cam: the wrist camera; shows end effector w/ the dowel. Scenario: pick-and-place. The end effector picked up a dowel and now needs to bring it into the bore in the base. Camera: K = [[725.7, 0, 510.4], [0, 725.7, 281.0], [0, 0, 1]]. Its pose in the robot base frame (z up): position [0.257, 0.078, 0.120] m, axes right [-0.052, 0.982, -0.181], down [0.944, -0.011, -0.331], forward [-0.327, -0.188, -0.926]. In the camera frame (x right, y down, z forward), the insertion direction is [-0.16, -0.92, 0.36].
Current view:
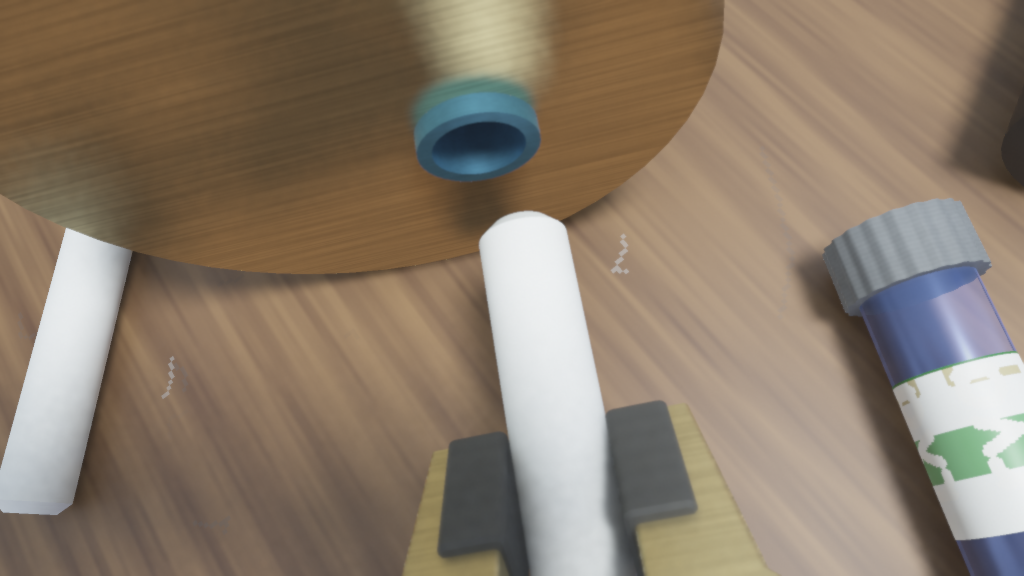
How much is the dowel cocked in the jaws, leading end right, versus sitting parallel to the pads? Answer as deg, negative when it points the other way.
0
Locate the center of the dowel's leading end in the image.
x=520, y=226
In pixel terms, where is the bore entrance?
x=479, y=149
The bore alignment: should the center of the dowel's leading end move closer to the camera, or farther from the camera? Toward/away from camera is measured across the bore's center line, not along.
closer
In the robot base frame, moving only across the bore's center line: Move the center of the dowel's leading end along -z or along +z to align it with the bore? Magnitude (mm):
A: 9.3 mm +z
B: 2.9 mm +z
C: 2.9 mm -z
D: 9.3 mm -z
A
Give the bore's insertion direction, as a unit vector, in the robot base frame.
[-0.98, -0.21, 0.00]
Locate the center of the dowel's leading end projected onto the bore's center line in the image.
x=487, y=200
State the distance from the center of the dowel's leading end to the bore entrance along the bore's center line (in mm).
7.5 mm
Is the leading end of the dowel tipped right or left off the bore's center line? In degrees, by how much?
0°
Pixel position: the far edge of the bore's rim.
x=484, y=172
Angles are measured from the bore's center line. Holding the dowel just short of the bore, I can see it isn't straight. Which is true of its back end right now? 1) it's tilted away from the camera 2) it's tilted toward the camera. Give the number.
2
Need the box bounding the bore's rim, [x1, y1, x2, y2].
[431, 121, 526, 174]
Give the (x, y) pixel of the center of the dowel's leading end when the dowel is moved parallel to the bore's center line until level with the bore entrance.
x=511, y=178
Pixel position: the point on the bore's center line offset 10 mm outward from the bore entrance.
x=490, y=218
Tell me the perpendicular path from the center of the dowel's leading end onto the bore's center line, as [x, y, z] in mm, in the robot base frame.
[0.5, -2.5, 9.3]
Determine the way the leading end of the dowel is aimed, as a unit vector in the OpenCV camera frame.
[-0.15, -0.90, 0.40]
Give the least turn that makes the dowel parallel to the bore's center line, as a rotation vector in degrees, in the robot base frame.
[-1, 2, 0]
